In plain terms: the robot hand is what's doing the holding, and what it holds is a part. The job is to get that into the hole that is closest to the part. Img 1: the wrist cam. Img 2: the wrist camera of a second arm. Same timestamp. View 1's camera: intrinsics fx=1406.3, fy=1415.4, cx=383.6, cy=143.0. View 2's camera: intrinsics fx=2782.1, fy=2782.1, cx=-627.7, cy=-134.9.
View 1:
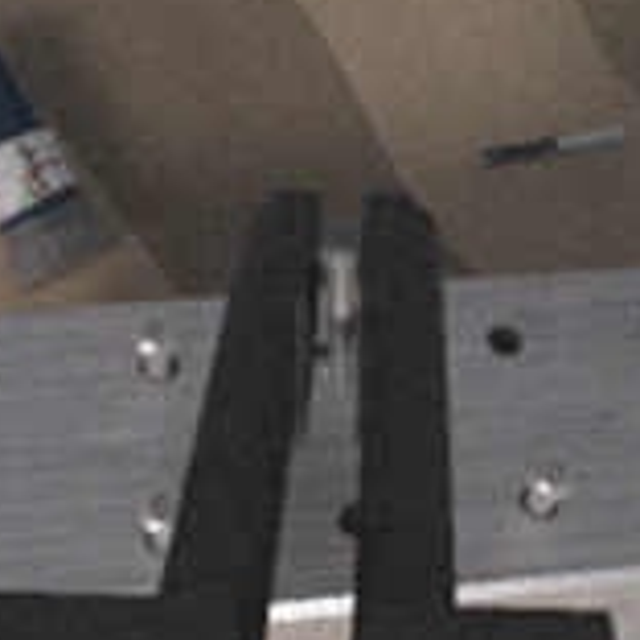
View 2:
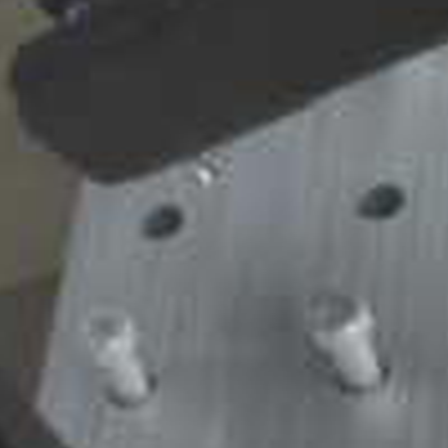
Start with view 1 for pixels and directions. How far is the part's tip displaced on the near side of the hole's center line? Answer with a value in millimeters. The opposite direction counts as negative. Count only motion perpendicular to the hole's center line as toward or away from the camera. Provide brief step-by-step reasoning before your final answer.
View 1: leading end at (341, 379), hole at (335, 352)
View 2: leading end at (210, 173), hole at (161, 222)
Let g be the gap along the axis, d the offset away from view 1's camera, and s the offset to the right in view 1
s ≈ 1.3 mm
In view 1 it looks -3.5 mm out along the axis: 0.49 g + 0.87 d - 0.01 s = -3.5
In view 2 it looks 2.9 mm out along the axis: 0.73 g + 0.42 d + 0.54 s = 2.9
Solving: g = 7.9 mm, d = -8.4 mm
So: 8.4
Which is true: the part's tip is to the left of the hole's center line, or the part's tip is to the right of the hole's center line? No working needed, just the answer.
right
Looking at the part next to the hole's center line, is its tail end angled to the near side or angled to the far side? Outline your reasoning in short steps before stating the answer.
Leading end at (341, 379)
20 mm back along its center line: (340, 280)
If it were straight, that would be at (351, 302)
The difference has a component of 21.9 px to the far side
At about 6.75 px/mm, that's 21.9 / 6.75 = 3.2 mm
Its tail end leans asin(3.2 / 20) = 9° that way, so its leading end points to the near side
So: far side
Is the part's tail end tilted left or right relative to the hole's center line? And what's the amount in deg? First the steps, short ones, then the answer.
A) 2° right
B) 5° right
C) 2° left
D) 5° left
Leading end at (341, 379)
20 mm back along its center line: (340, 280)
If it were straight, that would be at (351, 302)
The difference has a component of 13.2 px left
At about 7.87 px/mm, that's 13.2 / 7.87 = 1.7 mm
Its tail end leans asin(1.7 / 20) = 5° that way, so its leading end points right
So: D
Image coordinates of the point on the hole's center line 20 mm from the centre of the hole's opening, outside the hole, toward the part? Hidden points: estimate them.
(344, 278)
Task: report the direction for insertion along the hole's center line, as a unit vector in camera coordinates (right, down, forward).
[-0.09, 0.61, 0.79]
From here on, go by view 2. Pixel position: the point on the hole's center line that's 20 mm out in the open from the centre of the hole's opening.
(105, 103)
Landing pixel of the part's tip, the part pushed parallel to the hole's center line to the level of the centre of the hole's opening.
(231, 219)
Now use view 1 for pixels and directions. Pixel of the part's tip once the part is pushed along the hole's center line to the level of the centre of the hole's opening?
(337, 406)
